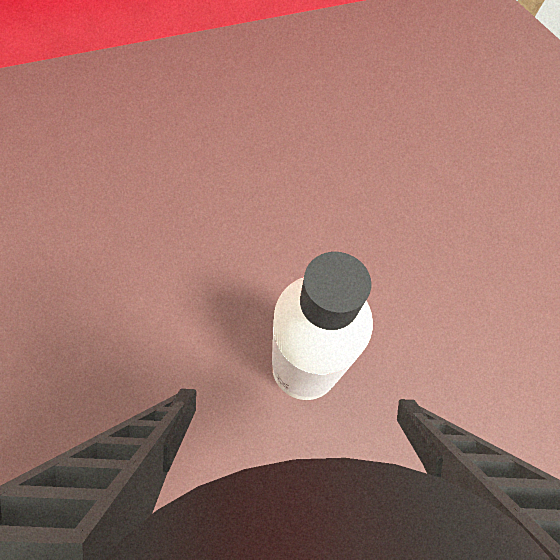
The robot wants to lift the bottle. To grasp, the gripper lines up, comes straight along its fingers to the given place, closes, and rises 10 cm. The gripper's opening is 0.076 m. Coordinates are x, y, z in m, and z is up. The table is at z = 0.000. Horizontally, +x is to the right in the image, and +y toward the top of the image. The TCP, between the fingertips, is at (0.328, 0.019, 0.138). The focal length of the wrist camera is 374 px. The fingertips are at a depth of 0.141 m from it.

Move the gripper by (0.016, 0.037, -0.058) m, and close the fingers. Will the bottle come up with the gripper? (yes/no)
yes

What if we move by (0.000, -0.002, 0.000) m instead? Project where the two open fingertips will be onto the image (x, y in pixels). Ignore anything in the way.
(195, 405) and (397, 414)

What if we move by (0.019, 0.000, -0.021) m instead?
(249, 408) and (425, 416)

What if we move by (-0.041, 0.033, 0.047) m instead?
(42, 261) and (295, 274)

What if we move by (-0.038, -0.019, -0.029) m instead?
(113, 457) and (293, 465)

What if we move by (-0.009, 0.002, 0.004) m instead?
(170, 393) and (375, 403)

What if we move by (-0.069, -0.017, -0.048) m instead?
(61, 452) and (223, 459)

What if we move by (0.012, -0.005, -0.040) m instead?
(236, 423) and (398, 431)

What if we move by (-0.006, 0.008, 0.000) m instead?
(182, 379) and (378, 389)
